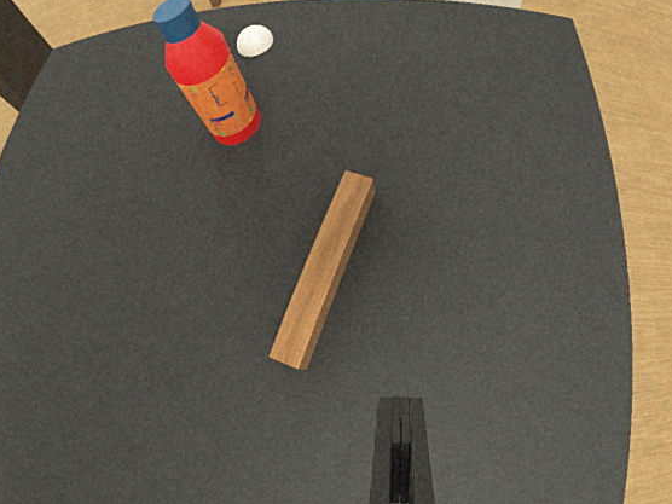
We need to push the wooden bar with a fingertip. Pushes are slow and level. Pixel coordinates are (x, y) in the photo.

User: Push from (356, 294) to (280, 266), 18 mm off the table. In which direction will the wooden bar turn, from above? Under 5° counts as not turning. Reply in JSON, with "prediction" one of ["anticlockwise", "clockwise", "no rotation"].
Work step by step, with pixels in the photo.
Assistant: In the photo, it goes mostly left.
The center of mass is at (325, 268).
The push's line passes below the center of mass.
Pushing left, below the center of mass, turns it clockwise.
Answer: {"prediction": "clockwise"}
